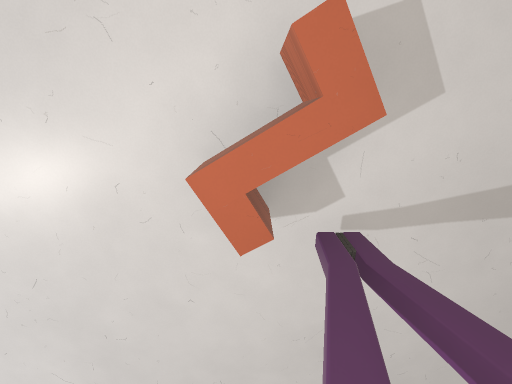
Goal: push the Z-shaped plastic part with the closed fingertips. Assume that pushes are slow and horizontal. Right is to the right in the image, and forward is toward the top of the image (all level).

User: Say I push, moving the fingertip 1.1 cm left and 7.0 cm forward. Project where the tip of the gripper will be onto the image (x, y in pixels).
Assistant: (333, 94)

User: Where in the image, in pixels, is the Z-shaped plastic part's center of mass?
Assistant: (276, 143)

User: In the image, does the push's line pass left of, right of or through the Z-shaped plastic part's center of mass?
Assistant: Right of it

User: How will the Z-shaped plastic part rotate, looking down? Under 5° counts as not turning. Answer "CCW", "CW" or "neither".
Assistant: CCW

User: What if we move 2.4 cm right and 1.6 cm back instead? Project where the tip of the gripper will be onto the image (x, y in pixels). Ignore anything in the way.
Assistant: (376, 265)

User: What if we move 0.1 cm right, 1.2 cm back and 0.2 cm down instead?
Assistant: (335, 257)

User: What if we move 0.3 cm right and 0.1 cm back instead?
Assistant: (343, 241)

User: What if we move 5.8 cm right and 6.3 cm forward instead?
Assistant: (488, 111)

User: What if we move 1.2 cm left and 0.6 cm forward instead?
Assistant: (315, 229)
